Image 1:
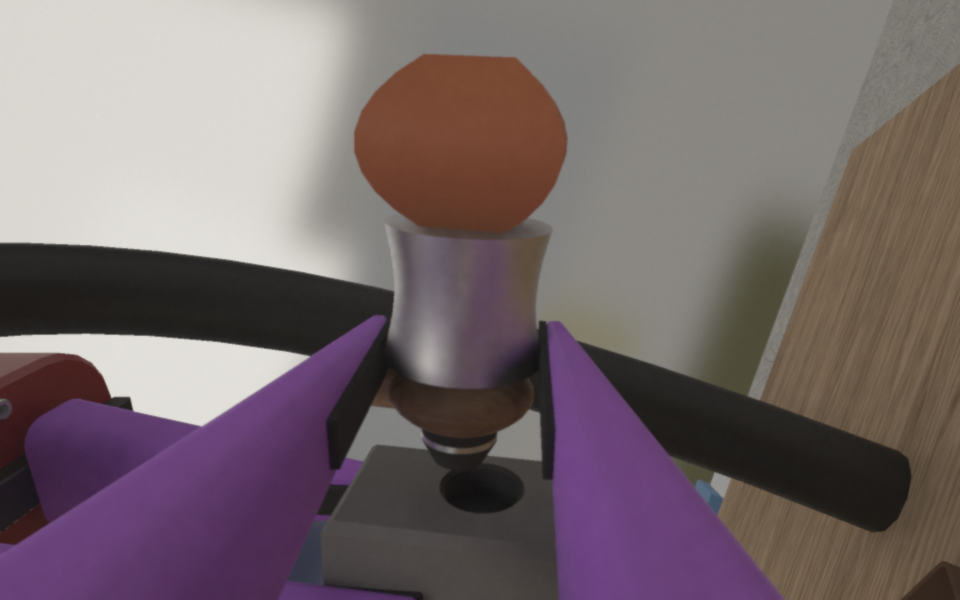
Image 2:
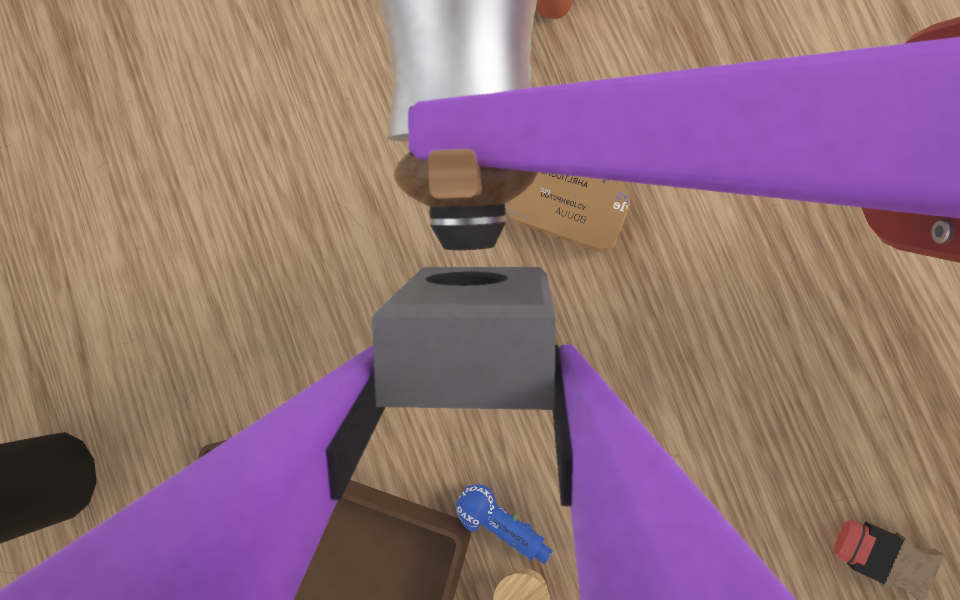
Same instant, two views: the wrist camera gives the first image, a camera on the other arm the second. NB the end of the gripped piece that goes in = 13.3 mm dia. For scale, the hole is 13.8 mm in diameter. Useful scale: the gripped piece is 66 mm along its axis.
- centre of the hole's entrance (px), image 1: (481, 486)
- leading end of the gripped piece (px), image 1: (458, 456)
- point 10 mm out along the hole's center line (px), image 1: (483, 437)
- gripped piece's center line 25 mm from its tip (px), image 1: (464, 323)
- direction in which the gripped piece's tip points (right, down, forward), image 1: [-0.05, 0.96, 0.28]
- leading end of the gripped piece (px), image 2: (469, 247)
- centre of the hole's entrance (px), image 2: (466, 278)
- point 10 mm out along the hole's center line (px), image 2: (465, 224)
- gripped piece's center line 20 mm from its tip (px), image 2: (464, 131)
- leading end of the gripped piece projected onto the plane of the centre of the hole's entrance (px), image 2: (469, 282)
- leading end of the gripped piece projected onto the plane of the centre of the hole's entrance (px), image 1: (458, 487)
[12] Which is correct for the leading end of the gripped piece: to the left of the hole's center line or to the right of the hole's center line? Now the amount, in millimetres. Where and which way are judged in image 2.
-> 0.5 mm right
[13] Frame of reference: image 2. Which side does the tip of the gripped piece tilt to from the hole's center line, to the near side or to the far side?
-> near side
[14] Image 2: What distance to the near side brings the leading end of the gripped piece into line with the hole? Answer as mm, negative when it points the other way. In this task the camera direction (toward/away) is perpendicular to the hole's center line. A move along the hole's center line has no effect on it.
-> -4.3
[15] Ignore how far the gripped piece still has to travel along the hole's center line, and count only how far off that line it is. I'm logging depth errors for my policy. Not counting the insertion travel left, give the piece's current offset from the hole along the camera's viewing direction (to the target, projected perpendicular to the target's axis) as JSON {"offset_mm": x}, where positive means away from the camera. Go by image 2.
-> {"offset_mm": -4.3}
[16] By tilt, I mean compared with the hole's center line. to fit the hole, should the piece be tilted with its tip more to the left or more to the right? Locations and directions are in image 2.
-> left
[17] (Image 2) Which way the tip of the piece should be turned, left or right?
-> It should be turned to the left.
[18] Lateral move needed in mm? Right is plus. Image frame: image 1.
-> 4.3 mm
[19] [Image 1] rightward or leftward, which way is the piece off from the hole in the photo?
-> leftward
